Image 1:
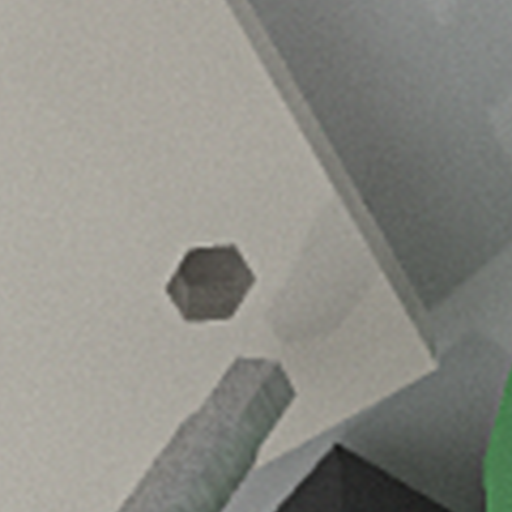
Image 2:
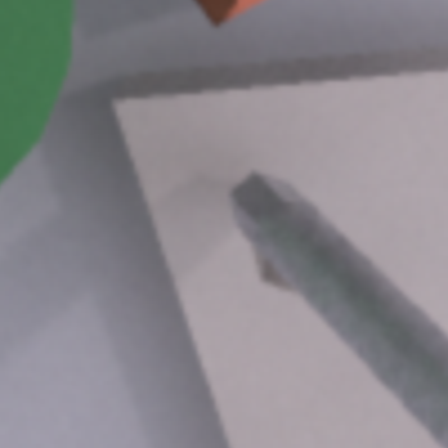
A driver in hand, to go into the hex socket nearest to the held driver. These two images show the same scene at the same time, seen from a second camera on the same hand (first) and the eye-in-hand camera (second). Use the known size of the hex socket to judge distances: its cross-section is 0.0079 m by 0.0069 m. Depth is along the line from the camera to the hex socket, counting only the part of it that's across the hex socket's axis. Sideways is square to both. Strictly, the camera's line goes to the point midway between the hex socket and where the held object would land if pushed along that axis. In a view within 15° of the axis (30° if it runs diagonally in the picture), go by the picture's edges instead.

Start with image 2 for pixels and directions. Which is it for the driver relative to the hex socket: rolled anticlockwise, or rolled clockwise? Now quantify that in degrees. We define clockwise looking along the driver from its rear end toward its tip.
clockwise, 2°
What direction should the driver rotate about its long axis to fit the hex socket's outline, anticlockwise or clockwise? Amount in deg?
anticlockwise, 2°
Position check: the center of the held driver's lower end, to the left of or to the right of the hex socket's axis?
left
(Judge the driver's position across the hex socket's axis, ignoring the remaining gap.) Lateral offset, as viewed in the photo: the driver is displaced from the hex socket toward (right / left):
Left
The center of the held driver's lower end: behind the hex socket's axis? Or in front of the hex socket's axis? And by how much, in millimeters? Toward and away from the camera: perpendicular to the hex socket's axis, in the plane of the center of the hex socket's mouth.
in front, 7.7 mm
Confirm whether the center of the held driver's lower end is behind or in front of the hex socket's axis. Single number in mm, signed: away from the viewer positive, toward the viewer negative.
-7.7
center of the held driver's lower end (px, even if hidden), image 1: [257, 388]
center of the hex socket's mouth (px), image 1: [210, 284]
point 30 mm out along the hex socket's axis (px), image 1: [207, 427]
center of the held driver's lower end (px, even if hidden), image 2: [261, 203]
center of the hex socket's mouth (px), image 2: [288, 260]
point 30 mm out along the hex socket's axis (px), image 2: [273, 358]
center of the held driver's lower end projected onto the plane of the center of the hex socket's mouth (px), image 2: [265, 185]
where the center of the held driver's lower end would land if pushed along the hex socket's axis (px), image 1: [256, 356]
